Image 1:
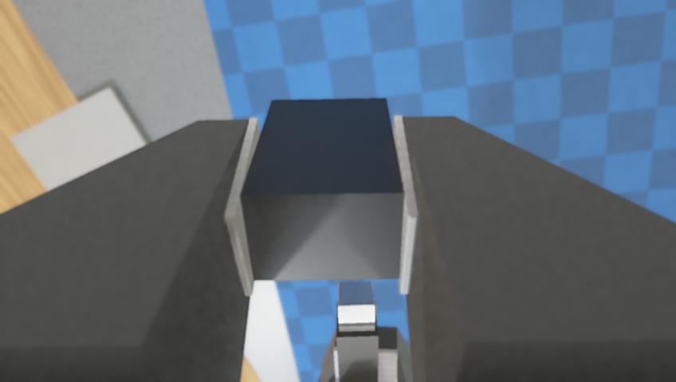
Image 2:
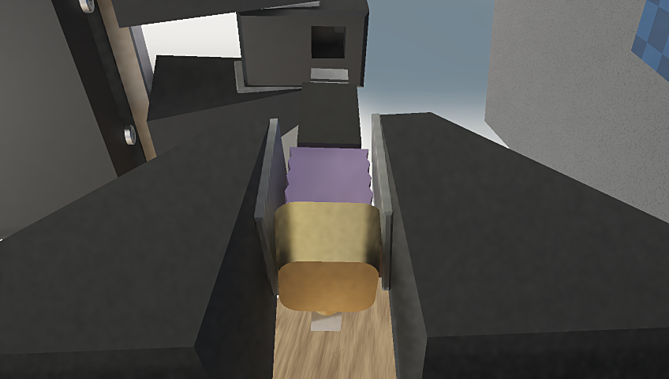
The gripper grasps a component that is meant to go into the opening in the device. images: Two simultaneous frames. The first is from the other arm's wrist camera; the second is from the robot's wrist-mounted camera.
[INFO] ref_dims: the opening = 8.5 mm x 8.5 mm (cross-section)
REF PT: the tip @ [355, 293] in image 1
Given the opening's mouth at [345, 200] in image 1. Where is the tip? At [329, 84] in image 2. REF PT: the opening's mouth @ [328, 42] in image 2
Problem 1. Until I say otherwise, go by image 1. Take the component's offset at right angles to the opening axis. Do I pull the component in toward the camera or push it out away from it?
Push it out away from the camera, 0.7 mm.

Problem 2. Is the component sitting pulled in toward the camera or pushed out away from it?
Pulled in toward the camera, 0.7 mm.

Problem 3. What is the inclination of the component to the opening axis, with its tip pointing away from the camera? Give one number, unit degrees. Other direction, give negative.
+2

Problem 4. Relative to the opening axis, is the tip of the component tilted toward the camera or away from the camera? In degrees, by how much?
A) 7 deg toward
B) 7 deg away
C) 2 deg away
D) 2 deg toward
C

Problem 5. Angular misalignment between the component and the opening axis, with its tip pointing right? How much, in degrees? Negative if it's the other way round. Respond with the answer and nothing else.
-1
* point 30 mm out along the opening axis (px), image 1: [347, 314]
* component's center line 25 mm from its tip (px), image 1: [358, 372]
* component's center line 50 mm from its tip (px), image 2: [328, 274]
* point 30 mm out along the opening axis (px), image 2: [333, 109]
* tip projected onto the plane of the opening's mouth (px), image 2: [325, 35]
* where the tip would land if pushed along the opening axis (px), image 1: [355, 202]
